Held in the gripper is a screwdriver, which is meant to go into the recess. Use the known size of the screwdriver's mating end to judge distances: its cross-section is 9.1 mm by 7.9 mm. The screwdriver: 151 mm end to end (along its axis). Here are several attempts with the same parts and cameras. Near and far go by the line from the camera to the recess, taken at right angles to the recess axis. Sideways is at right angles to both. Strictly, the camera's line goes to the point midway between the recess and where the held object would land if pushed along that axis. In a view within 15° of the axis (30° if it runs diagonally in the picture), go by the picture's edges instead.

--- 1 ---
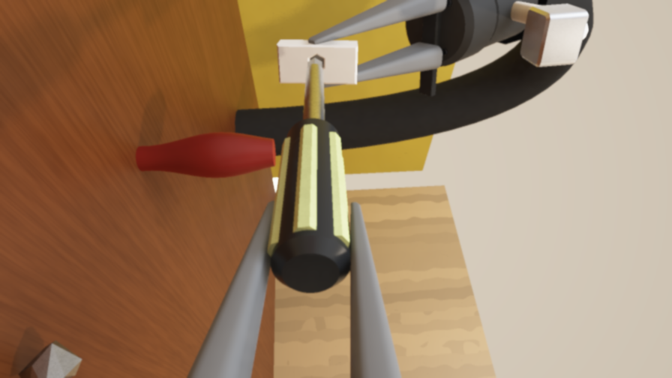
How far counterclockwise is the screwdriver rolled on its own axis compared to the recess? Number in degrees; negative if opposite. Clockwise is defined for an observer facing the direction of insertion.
0
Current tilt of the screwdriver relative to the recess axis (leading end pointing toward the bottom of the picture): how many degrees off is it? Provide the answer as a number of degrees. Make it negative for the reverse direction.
-6
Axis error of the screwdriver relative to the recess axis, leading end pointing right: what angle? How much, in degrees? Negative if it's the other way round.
-3
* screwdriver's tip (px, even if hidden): (315, 65)

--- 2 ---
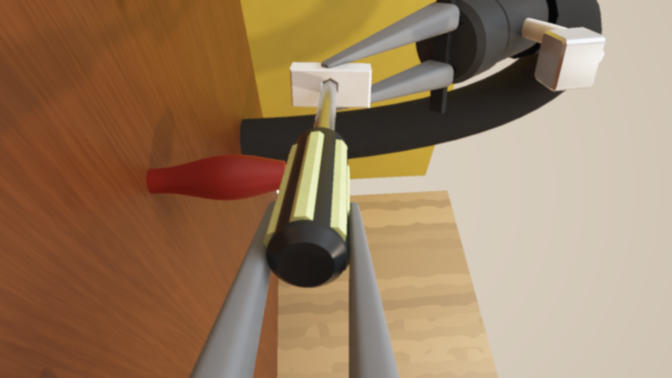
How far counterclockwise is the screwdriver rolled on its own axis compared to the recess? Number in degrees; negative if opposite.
0
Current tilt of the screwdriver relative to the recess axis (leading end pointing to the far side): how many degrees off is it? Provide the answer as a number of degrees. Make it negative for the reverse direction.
0
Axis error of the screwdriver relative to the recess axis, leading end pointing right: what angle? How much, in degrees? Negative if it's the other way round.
0
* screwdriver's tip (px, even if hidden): (329, 88)

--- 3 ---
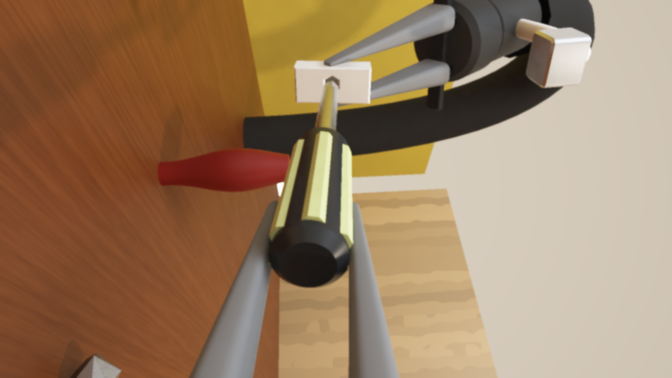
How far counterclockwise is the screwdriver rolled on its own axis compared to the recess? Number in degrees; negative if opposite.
-14
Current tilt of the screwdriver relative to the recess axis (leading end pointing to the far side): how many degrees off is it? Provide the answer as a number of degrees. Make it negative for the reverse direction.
0
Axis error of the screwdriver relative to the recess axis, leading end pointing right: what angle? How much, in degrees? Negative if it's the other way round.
0
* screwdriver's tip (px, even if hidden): (330, 88)

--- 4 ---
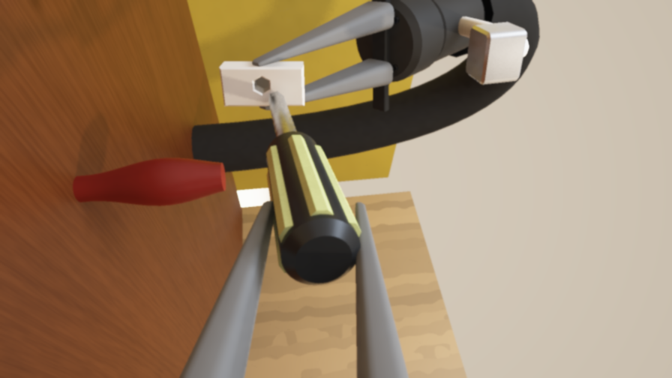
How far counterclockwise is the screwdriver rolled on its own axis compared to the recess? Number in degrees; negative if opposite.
-11
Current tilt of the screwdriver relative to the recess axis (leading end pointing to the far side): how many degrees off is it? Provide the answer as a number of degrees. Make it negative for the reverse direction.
4
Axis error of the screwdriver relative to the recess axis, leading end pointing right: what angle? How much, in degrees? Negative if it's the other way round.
-7
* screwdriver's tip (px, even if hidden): (276, 98)
